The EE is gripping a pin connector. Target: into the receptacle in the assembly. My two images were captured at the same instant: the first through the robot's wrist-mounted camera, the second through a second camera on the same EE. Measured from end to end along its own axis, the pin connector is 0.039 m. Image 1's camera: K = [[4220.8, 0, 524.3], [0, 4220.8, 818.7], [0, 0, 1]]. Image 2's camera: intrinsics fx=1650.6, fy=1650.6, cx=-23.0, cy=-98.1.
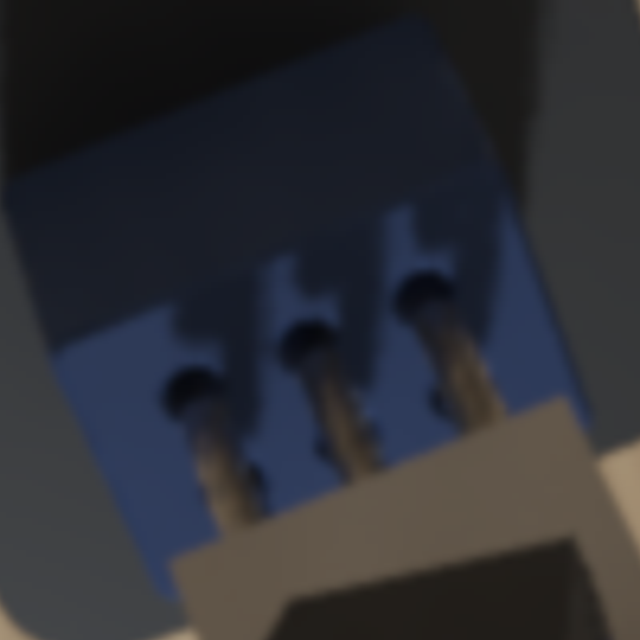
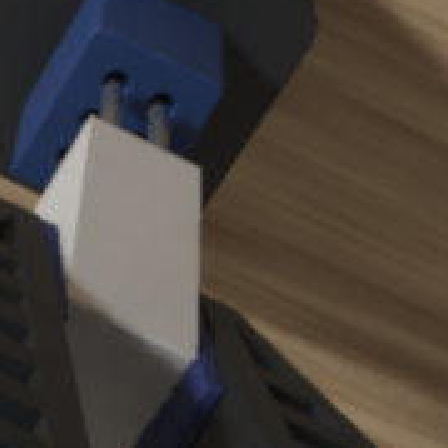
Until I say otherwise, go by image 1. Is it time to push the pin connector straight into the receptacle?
Yes. It's lined up and straight, so push it straight in.
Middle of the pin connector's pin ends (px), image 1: [340, 417]
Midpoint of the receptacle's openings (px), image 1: [329, 392]
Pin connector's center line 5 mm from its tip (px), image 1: [369, 486]
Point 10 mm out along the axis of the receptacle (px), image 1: [386, 531]
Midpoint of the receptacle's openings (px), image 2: [115, 132]
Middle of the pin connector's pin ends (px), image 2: [112, 140]
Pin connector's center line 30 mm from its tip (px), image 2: [91, 331]
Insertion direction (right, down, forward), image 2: [0.13, -0.39, 0.91]
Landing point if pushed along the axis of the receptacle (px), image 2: [113, 131]
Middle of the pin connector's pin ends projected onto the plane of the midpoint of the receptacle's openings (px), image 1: [331, 395]
